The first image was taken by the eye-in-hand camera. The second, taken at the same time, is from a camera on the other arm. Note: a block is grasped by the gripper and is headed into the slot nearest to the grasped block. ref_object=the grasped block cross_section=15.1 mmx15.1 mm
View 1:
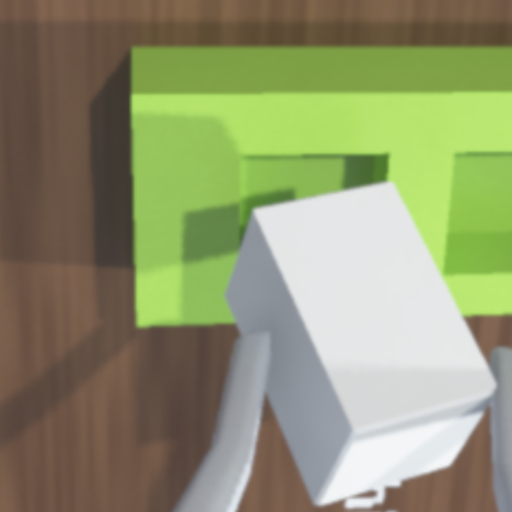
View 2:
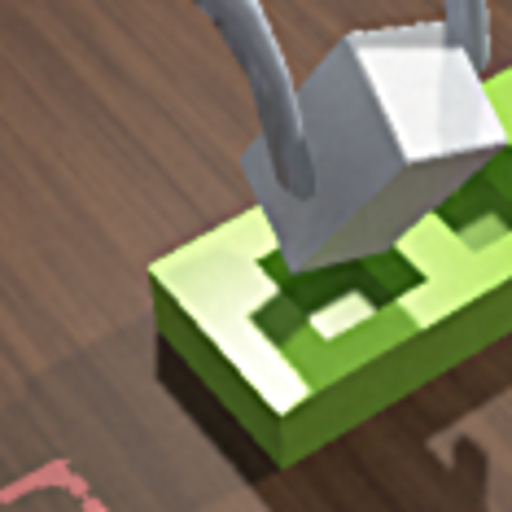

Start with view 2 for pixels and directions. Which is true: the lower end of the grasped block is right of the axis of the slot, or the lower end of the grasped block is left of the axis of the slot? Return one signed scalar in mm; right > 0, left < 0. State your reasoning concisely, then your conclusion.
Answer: Leading end at (312, 207), slot at (341, 270)
Gap along the axis ≈ 9.2 mm
Pushed straight in, it lands at (313, 260)
Its miss has a component of 28.1 px left
Scale that way ≈ 8.03 px/mm
Offset = 28.1 / 8.03 = 3.5 mm
Final answer: -3.5
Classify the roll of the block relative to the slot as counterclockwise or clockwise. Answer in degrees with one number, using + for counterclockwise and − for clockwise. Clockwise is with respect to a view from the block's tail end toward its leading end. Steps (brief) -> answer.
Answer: Across its leading end, its midline runs from (286, 151) to (339, 263)
Matched to the slot, that would run from (282, 152) to (343, 262)
So it's rolled about 5° clockwise
Final answer: -5
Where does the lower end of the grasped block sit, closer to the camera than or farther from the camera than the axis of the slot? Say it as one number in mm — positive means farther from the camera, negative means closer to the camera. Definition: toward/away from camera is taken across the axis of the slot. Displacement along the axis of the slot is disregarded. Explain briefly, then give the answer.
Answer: View 2: leading end at (312, 207), slot at (341, 270)
View 1: leading end at (305, 236), slot at (313, 218)
Let g be the gap along the axis, d the offset away from view 2's camera, and s the offset to the right in view 2
s ≈ -3.5 mm
In view 2 it looks 7.3 mm out along the axis: 0.67 g + 0.74 d + 0.01 s = 7.3
In view 1 it looks 1.7 mm out along the axis: 0.52 g - 0.56 d + 0.64 s = 1.7
Solving: g = 9.2 mm, d = 1.5 mm
Final answer: +1.5
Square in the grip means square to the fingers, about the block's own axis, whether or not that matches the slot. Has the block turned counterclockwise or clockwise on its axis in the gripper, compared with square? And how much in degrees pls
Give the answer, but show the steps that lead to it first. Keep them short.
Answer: Across its leading end, its midline runs from (286, 151) to (339, 263)
Square in the fingers, that would run from (275, 155) to (350, 258)
So it's rolled about 15° clockwise
Final answer: 15° clockwise
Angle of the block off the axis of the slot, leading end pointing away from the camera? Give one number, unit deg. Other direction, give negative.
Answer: +10
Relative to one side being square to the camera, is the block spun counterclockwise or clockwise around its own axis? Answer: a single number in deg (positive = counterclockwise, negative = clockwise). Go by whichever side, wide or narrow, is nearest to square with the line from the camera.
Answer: -25
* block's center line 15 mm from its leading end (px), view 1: (363, 360)
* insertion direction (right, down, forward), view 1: [-0.17, -0.50, 0.85]
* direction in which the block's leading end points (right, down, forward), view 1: [-0.41, -0.79, 0.46]
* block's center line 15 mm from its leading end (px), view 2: (379, 139)
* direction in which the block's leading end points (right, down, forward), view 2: [-0.47, 0.29, 0.83]
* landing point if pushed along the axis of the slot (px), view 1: (297, 191)
